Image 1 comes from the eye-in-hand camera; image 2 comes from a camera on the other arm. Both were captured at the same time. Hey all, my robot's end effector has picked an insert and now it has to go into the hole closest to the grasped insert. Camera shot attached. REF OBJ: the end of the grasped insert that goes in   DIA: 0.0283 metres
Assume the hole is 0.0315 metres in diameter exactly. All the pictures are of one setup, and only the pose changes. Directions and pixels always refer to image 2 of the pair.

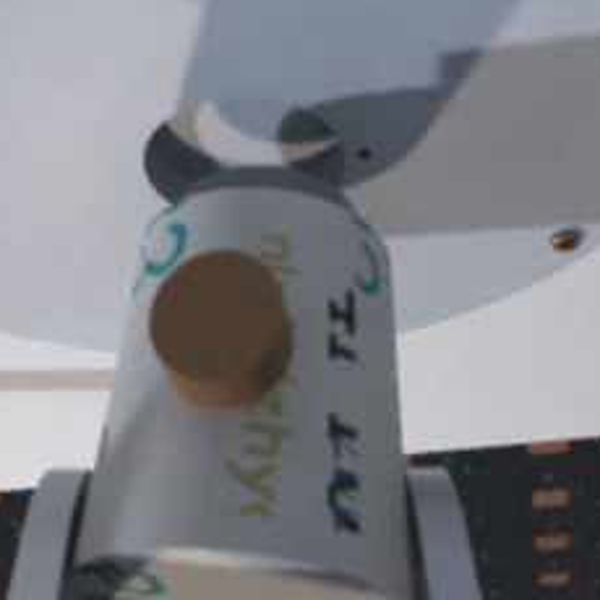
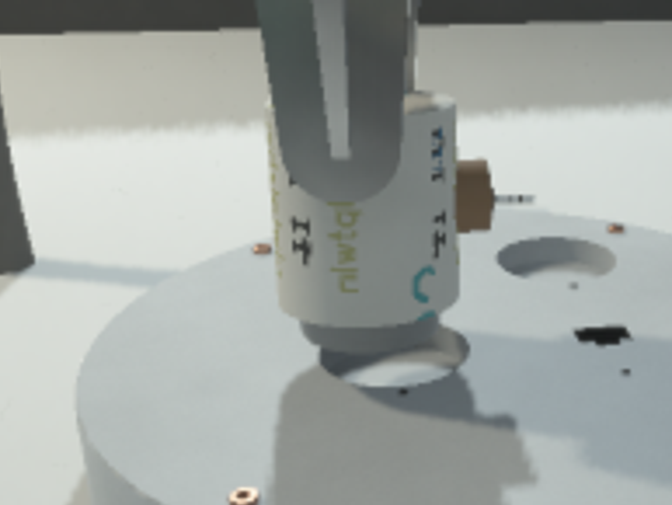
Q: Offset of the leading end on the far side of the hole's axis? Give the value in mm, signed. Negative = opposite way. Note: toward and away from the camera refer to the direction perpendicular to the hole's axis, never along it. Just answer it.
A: -3
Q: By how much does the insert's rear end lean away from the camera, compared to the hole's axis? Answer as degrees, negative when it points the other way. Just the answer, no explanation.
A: 5
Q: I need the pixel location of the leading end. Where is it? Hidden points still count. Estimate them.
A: [371, 328]

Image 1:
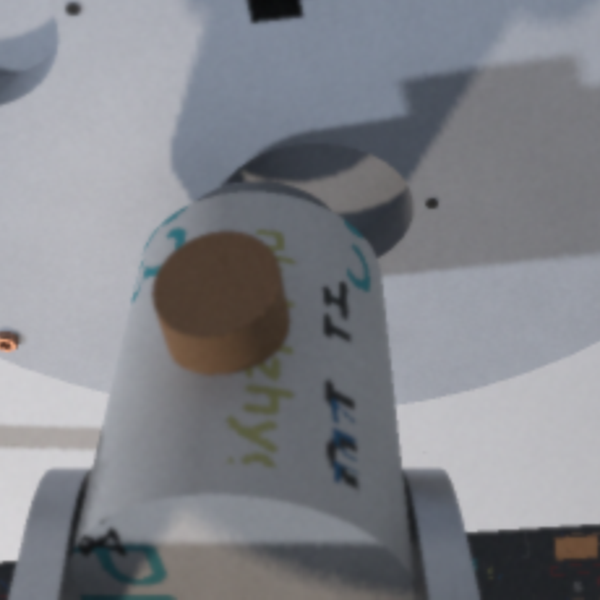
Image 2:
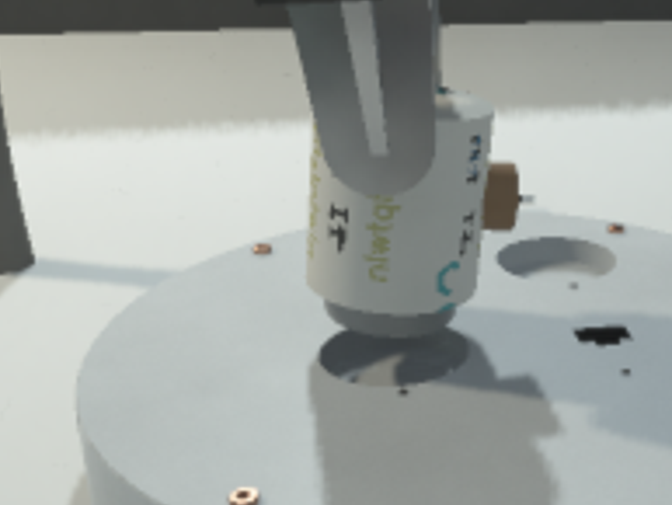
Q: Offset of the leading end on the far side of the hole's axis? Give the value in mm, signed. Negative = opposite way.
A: 8
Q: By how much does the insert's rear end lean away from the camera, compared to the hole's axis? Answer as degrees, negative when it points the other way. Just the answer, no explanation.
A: 1
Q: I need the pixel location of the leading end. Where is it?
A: [390, 311]

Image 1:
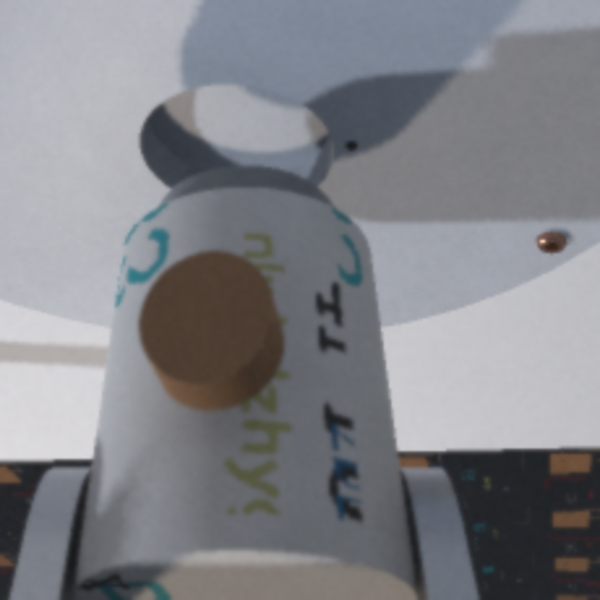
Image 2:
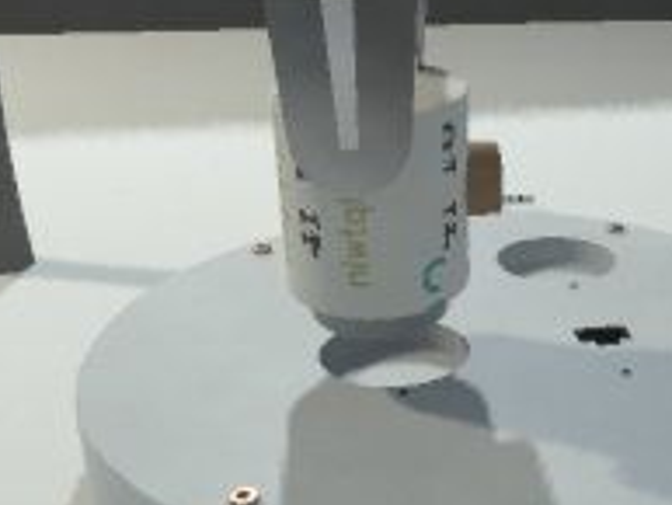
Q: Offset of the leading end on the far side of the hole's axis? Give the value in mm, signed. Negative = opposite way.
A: -2
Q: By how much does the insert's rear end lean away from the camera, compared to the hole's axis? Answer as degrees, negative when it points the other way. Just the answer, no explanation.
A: -4
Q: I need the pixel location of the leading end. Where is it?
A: [381, 307]
